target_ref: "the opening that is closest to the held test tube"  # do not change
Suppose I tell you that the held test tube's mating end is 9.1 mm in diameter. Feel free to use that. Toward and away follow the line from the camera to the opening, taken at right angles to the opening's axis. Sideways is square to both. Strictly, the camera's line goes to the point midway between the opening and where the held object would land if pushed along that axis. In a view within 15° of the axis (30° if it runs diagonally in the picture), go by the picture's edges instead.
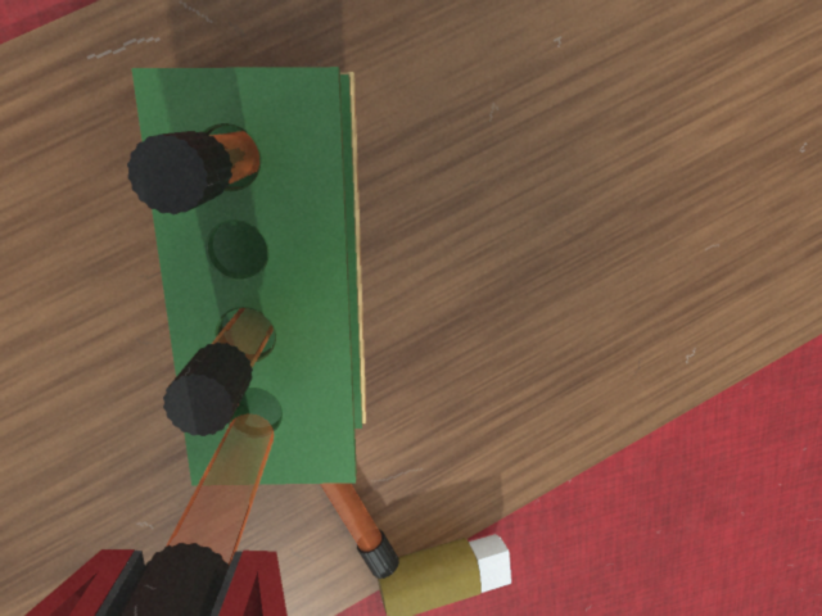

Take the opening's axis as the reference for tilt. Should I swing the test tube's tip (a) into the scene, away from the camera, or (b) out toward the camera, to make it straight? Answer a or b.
b
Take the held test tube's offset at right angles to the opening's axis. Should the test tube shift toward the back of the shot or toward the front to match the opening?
Toward the back
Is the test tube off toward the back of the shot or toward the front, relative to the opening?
Toward the front
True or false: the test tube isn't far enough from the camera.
True
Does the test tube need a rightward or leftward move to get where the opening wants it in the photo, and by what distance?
Leftward, 1.4 mm
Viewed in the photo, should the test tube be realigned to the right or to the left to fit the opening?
Left
